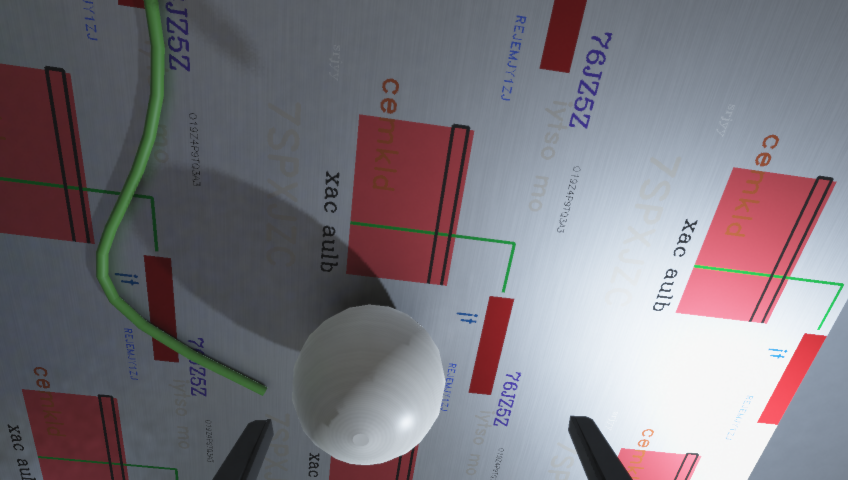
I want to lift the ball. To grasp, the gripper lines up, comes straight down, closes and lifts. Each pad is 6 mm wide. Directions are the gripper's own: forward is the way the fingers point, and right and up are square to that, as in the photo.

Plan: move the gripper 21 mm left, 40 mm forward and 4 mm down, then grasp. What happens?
It slips out of the fingers as they lift.

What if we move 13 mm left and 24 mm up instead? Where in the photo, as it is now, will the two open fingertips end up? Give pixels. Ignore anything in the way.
[210, 356] and [529, 353]

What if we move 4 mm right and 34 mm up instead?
[271, 323] and [599, 319]
